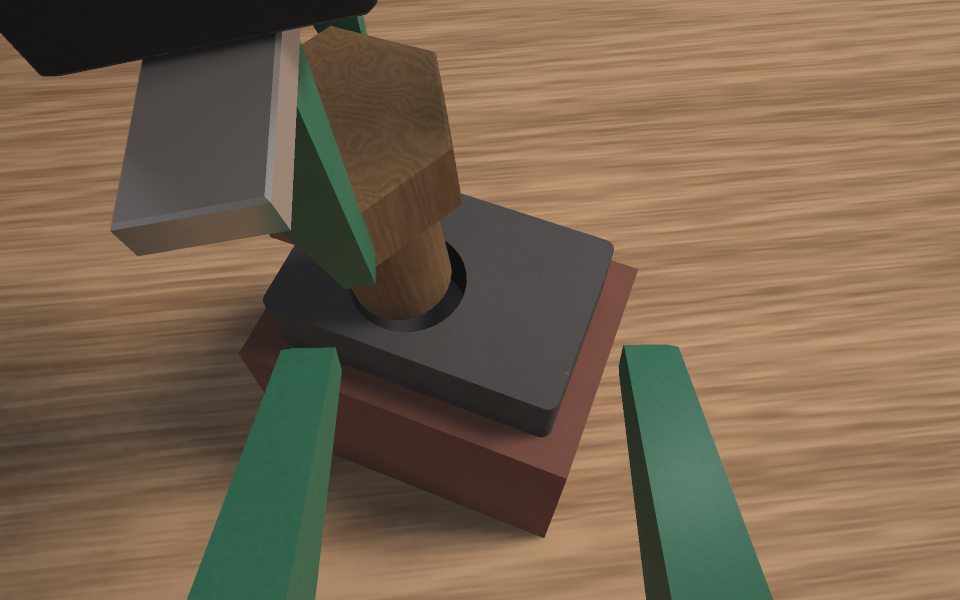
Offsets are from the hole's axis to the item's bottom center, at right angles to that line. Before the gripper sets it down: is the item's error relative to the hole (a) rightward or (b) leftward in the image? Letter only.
b
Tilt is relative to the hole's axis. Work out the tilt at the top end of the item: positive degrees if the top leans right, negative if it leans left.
-5.7°
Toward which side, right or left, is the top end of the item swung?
left
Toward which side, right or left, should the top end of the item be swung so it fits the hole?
right
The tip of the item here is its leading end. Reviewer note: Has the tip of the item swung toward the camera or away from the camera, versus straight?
The tip has swung 3.6° away from the camera.
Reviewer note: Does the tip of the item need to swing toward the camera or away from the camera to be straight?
The tip needs to swing 3.6° toward the camera.
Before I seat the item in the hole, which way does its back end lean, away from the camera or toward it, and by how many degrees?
Toward the camera, by 3.6 degrees.
